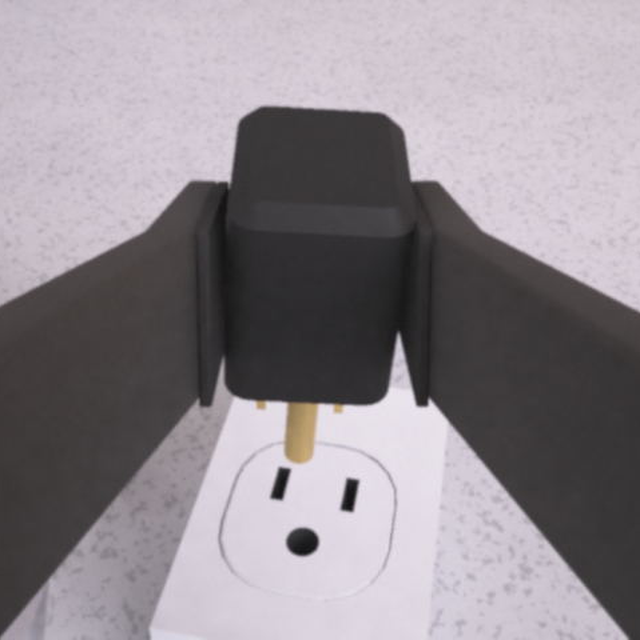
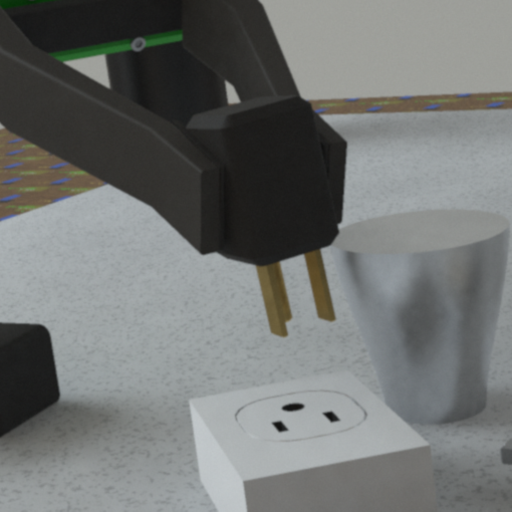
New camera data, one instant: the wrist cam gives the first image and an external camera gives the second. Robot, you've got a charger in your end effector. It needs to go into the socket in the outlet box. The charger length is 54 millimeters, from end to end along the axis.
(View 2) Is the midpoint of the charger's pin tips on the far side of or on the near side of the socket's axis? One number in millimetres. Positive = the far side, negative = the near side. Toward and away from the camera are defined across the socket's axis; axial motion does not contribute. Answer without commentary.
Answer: 1.0
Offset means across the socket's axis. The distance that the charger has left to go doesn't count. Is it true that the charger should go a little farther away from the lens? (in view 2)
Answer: No
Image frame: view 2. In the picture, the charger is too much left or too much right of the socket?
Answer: Too much right
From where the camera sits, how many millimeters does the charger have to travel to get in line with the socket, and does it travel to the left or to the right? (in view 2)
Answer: 1.3 mm, to the left
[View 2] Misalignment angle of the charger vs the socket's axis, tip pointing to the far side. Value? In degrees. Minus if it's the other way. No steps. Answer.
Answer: -2
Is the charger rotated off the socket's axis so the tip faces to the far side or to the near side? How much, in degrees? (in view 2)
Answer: 2 degrees to the near side
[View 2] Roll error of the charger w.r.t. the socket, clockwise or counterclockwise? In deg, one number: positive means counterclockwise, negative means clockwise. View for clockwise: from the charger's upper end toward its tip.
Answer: 11
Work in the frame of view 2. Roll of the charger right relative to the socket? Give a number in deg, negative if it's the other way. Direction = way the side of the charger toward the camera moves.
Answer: 11
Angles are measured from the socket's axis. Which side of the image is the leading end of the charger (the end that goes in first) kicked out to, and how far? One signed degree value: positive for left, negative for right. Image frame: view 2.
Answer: -5°
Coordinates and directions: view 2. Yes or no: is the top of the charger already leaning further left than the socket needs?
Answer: yes
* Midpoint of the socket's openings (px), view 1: (309, 512)
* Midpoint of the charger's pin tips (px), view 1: (299, 422)
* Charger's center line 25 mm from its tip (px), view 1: (309, 312)
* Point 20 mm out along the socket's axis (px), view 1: (309, 431)
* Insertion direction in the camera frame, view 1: [0.00, 0.87, 0.49]
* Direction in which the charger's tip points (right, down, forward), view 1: [-0.07, 0.83, 0.55]
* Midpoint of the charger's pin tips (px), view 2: (294, 324)
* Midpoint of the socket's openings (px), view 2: (299, 414)
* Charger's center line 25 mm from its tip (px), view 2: (271, 224)
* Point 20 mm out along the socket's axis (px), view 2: (289, 336)
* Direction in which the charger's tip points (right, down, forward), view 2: [0.24, 0.96, 0.14]
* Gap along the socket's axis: 22.5 mm
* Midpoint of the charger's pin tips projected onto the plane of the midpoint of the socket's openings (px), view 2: (305, 412)
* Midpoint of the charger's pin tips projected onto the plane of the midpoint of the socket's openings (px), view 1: (300, 514)
